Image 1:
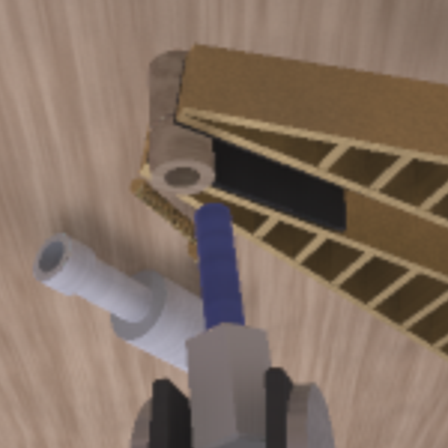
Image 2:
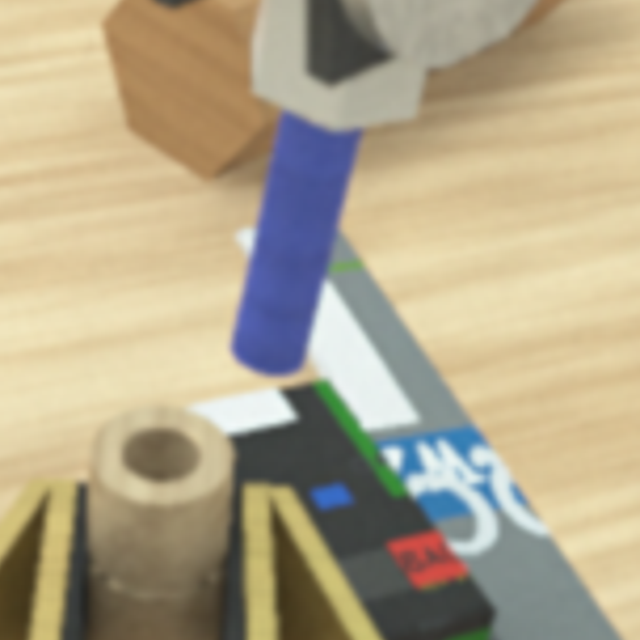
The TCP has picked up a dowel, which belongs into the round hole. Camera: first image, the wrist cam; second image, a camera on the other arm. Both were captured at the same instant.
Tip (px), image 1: (212, 214)
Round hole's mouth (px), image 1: (182, 178)
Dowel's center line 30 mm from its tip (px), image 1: (234, 404)
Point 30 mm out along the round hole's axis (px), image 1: (190, 355)
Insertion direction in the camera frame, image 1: [-0.08, -0.77, 0.63]
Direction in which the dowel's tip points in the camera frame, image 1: [-0.11, -0.68, 0.72]
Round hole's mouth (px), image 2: (161, 452)
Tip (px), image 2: (268, 352)
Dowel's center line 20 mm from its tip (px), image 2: (325, 109)
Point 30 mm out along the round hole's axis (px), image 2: (175, 105)
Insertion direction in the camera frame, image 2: [-0.05, 0.86, 0.51]
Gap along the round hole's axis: 11 mm
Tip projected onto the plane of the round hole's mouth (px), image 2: (259, 468)
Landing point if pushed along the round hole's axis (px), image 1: (208, 155)
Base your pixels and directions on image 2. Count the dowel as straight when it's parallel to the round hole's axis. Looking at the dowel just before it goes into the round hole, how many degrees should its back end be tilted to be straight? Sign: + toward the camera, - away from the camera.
+1.9°
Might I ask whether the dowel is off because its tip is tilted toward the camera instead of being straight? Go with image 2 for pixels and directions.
Yes
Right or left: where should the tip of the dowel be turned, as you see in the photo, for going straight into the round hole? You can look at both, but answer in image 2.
right
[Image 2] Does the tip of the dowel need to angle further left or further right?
Further right
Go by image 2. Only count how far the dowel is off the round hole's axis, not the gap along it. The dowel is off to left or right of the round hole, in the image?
Right
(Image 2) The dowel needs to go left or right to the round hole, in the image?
Left
